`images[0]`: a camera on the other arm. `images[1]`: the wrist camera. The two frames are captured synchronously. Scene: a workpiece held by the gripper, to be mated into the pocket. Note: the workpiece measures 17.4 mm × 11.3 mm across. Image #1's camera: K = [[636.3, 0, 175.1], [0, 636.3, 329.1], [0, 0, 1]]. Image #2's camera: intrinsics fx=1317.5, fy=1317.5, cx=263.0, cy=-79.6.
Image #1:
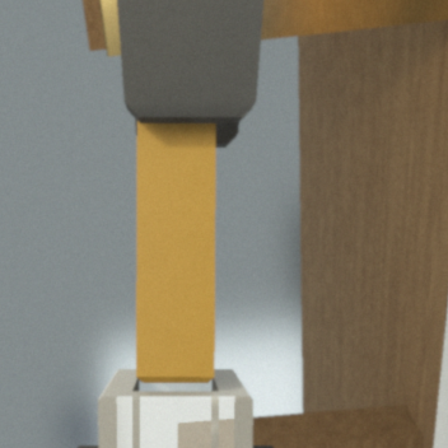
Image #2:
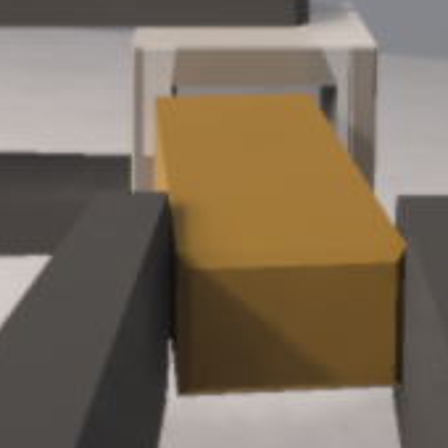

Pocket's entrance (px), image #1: (175, 381)
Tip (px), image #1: (175, 378)
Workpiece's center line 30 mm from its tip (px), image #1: (176, 187)
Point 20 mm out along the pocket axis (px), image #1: (175, 256)
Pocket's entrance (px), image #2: (254, 140)
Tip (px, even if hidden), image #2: (231, 141)
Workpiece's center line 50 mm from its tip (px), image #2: (293, 323)
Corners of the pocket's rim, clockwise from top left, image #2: (170, 85), (337, 85), (335, 194), (170, 195)
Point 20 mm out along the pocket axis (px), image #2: (260, 195)
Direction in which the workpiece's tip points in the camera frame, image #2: [-0.12, -0.11, 0.99]
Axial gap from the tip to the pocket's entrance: 0.8 mm
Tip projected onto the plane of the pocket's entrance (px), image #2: (231, 140)
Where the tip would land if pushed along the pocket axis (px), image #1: (175, 383)

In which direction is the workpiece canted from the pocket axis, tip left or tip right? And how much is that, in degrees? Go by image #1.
Left, 0.3°

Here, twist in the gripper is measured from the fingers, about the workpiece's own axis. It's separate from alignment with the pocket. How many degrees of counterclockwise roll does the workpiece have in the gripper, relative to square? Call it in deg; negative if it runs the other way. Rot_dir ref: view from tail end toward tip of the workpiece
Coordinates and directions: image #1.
0.0

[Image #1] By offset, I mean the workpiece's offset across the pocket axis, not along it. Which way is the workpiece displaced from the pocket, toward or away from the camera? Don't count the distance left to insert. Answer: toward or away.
toward

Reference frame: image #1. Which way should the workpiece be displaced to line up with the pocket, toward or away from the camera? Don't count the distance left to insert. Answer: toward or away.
away

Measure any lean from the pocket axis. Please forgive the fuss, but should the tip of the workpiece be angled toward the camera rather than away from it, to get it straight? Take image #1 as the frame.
No

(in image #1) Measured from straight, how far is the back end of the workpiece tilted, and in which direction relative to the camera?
4.4°, away from the camera

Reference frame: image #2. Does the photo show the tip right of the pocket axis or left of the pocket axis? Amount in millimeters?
Left, 2.5 mm
